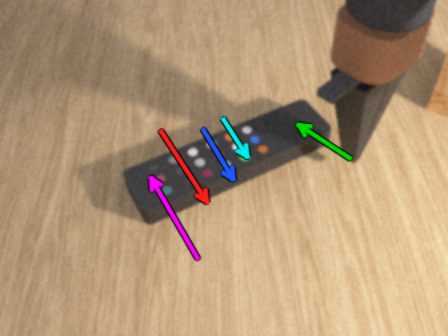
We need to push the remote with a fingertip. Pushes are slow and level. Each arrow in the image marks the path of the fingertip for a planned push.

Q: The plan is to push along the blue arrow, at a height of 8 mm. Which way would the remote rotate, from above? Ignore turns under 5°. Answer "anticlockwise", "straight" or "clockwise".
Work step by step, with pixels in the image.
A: The push goes from (203, 129) to (233, 179).
In the image, it goes mostly down.
The center of mass is at (232, 156).
The push's line passes left of the center of mass.
Pushing down, left of the center of mass, turns it counterclockwise.
Answer: anticlockwise
